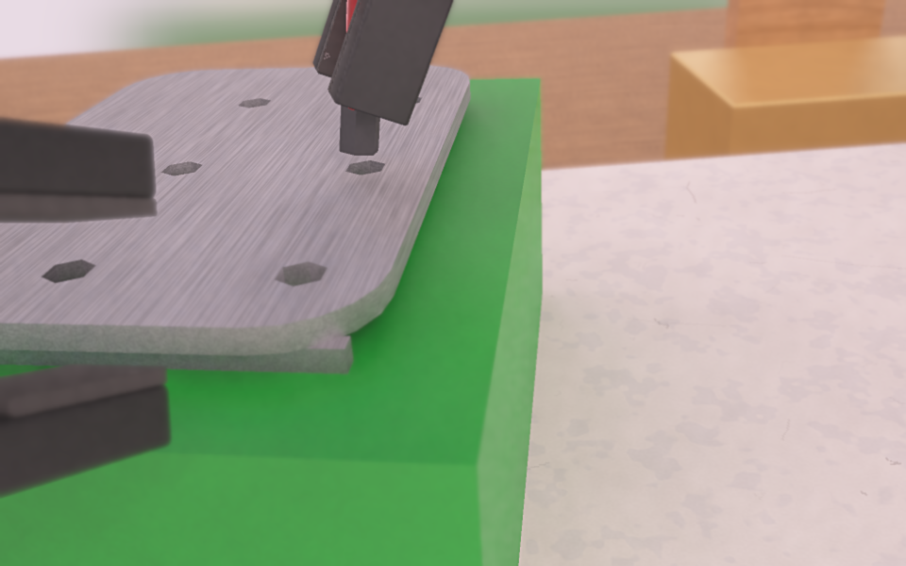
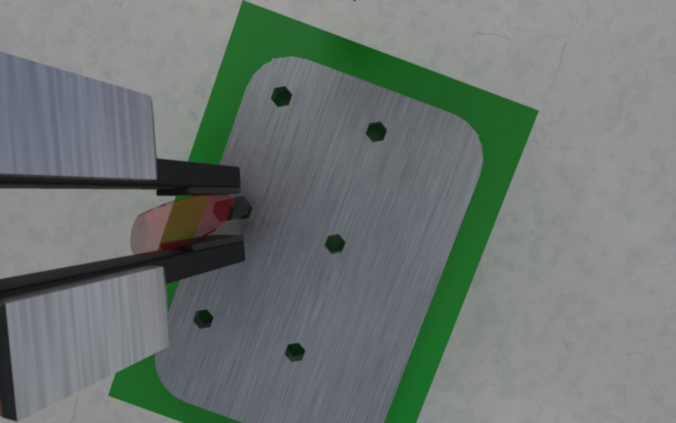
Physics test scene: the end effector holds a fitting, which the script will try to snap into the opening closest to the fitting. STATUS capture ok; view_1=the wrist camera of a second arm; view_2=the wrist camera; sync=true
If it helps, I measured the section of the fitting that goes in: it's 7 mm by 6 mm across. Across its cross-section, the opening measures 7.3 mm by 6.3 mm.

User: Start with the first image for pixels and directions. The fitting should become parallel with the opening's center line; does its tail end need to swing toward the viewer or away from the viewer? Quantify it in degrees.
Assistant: 8° toward
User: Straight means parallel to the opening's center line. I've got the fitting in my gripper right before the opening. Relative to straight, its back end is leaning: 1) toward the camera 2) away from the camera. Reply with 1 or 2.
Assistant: 2
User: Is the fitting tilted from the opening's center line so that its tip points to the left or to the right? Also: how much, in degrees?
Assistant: 9° left
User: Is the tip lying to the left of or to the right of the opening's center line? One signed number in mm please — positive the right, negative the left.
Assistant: -0.8
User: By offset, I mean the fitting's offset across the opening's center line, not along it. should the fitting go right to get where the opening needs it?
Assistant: yes
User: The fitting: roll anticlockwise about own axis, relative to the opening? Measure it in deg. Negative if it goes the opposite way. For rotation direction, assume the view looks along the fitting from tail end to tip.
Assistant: 0
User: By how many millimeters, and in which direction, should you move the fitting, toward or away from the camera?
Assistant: 1.6 mm away from the camera
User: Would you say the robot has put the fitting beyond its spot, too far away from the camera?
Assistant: No
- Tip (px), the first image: (358, 152)
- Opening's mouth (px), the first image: (365, 167)
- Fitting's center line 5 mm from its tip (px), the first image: (360, 122)
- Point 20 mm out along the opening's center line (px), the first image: (353, 51)
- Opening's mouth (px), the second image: (241, 209)
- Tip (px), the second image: (241, 205)
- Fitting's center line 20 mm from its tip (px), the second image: (203, 216)
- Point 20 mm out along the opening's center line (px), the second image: (216, 212)
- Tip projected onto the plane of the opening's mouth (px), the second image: (244, 205)
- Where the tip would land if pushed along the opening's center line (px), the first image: (361, 171)
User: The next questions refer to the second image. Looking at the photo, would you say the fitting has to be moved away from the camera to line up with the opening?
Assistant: Yes
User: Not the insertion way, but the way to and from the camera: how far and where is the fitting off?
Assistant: 1.1 mm too close to the camera
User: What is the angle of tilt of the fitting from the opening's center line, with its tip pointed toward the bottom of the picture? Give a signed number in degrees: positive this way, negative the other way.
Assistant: -6
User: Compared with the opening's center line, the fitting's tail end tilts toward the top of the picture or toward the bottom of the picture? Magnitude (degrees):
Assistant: 6° down
